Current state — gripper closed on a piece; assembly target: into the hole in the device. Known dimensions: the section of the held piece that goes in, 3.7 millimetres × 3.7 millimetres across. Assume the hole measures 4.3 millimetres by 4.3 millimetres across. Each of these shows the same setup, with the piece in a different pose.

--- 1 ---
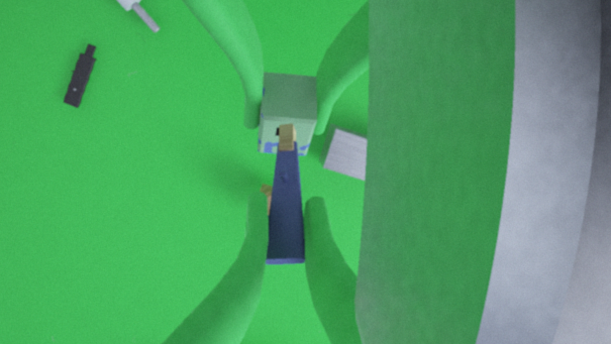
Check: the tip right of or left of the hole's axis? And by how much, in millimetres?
right, 1.0 mm
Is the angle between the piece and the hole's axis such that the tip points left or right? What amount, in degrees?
0 deg
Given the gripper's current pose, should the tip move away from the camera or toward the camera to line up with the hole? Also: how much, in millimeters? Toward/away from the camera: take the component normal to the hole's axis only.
away, 7.7 mm
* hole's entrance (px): (284, 132)
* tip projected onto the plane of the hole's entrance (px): (287, 118)
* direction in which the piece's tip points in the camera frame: [0.09, -0.93, 0.35]
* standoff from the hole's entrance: 3.1 mm

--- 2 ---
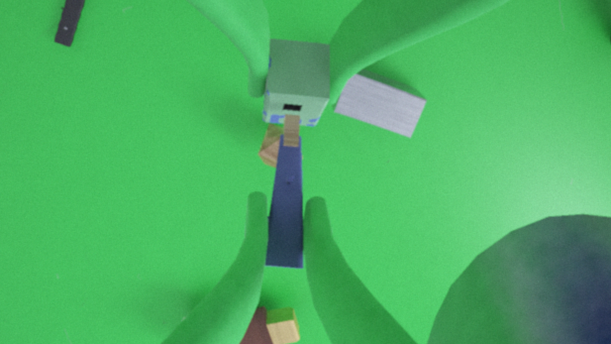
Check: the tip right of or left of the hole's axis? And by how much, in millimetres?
0.0 mm
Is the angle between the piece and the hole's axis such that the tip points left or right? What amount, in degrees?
0 deg
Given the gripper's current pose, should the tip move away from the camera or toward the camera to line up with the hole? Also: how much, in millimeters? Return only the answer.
0.0 mm
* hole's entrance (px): (292, 107)
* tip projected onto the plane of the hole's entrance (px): (292, 107)
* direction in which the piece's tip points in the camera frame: [0.09, -0.99, 0.05]
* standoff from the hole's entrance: 2.6 mm

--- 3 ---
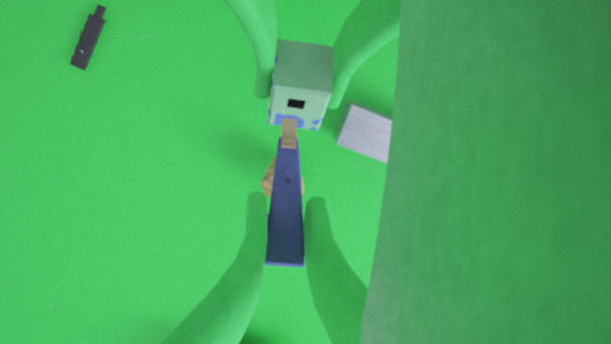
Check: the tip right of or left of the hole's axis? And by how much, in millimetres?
left, 1.5 mm
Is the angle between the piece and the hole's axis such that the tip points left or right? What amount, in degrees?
left, 3 deg
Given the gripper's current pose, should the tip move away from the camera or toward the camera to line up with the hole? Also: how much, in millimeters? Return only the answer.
toward, 0.3 mm
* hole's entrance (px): (296, 103)
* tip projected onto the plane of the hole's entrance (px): (290, 103)
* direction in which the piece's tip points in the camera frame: [0.08, -0.97, 0.21]
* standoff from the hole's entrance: 5.4 mm

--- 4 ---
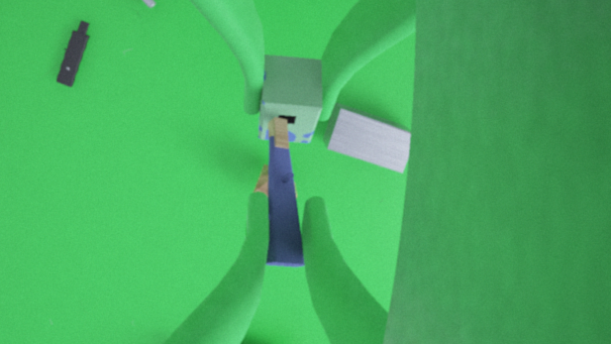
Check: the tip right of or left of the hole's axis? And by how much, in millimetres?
left, 2.5 mm
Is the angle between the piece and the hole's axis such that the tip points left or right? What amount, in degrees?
left, 5 deg
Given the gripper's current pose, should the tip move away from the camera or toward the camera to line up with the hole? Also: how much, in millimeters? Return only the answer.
away, 1.7 mm
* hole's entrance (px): (286, 119)
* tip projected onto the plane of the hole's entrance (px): (277, 116)
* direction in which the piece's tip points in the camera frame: [-0.01, -0.98, 0.21]
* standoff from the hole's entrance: 1.5 mm
